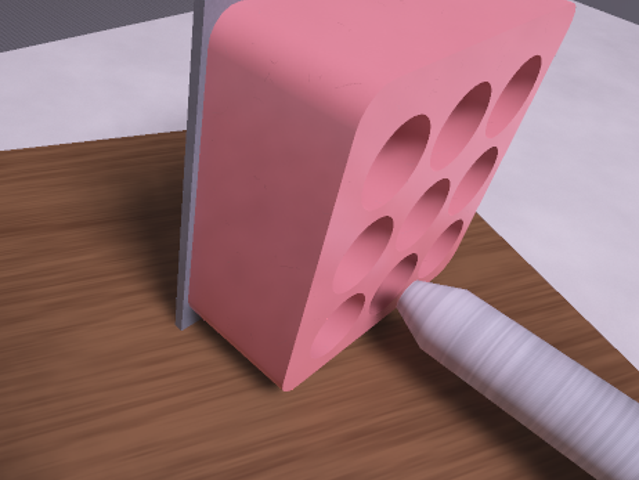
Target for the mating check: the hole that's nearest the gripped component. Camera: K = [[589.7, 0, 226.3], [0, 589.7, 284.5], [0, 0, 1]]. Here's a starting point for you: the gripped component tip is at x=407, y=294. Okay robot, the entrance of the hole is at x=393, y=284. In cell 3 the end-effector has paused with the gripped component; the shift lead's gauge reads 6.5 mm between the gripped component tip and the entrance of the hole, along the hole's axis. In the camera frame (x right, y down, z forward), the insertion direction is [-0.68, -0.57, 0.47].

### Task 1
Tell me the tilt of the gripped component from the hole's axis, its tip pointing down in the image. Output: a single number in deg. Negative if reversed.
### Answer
0

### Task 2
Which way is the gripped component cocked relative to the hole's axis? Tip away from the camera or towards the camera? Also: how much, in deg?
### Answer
0°
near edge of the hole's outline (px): x=384, y=278
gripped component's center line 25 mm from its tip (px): x=464, y=333
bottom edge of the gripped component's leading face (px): x=397, y=308
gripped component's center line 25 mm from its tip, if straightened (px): x=464, y=333
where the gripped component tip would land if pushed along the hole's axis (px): x=393, y=284
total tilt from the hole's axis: 0°
